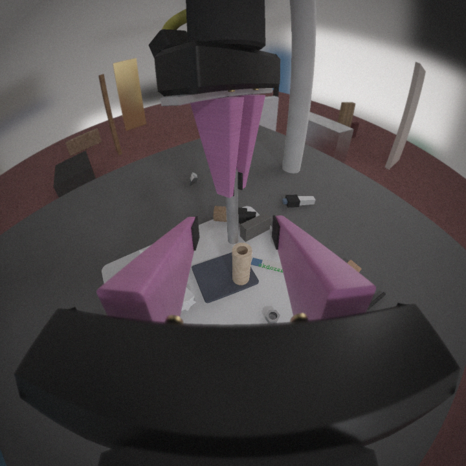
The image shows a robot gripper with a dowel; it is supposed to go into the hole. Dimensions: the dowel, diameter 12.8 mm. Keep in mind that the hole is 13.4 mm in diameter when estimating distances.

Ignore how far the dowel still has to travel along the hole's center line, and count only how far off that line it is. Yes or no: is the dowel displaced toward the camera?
No
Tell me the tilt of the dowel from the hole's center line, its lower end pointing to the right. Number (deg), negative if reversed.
2
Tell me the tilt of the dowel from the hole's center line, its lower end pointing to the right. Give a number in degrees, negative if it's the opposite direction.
2
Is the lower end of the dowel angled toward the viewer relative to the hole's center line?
yes
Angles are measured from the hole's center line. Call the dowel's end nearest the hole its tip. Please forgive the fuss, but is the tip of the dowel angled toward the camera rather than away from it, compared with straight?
Yes
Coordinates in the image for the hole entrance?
(242, 250)
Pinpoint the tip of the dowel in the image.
(233, 241)
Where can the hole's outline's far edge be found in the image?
(242, 245)
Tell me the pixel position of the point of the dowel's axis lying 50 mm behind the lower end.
(232, 205)
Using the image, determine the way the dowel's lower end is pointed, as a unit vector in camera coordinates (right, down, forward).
[0.03, 0.76, 0.64]
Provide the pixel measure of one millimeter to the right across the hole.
0.9
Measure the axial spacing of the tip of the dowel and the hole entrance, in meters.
0.006 m
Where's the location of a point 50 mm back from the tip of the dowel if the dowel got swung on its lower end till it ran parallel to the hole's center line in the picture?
(233, 208)
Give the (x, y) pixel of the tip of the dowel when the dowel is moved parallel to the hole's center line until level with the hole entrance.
(233, 244)
